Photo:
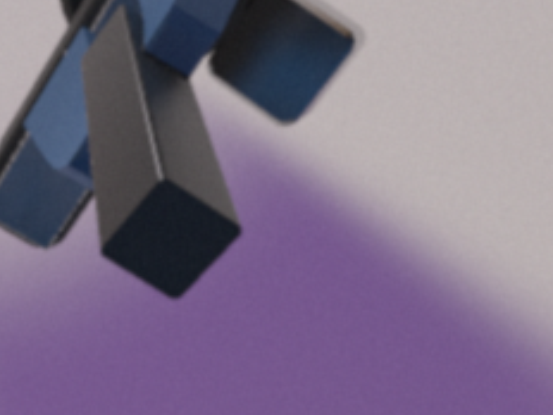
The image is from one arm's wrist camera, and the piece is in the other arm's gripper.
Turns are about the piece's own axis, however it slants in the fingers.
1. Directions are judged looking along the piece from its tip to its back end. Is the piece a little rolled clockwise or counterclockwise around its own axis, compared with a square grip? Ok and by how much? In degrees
clockwise, 4.9°
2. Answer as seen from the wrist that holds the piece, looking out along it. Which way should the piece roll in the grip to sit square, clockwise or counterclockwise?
clockwise
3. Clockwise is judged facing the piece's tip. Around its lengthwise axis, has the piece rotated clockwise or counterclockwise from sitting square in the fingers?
clockwise
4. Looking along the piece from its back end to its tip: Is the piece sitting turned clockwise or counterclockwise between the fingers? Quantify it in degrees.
counterclockwise, 4.9°
